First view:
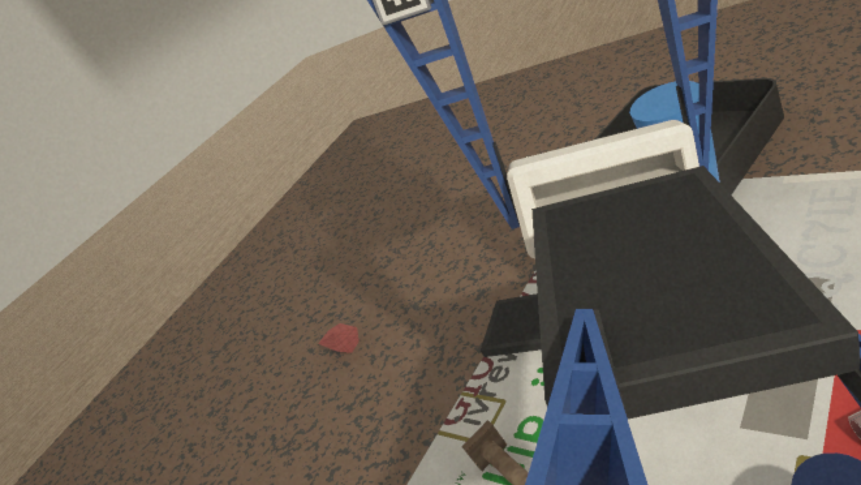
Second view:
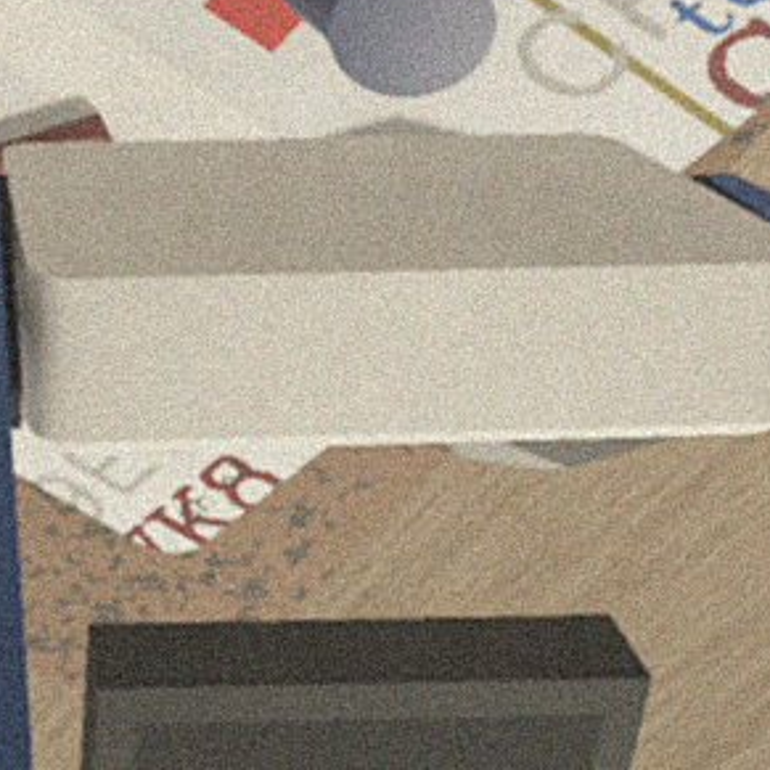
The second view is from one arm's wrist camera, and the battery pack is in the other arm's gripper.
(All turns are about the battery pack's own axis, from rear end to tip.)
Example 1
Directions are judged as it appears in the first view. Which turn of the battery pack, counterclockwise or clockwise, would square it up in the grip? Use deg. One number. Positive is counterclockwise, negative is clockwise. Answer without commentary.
-16.4
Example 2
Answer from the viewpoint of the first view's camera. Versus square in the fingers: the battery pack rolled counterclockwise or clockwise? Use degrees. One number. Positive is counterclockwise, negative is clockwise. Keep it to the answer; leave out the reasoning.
16.4
